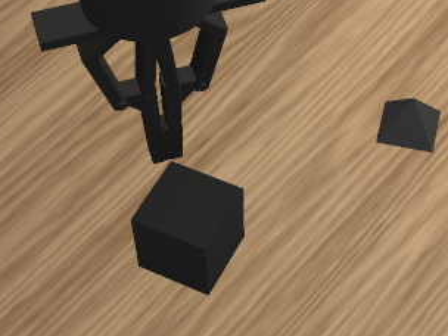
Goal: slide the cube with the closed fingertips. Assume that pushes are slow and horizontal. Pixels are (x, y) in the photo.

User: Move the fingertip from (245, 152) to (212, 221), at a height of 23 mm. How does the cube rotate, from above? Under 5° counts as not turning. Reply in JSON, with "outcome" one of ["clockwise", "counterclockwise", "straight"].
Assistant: {"outcome": "clockwise"}
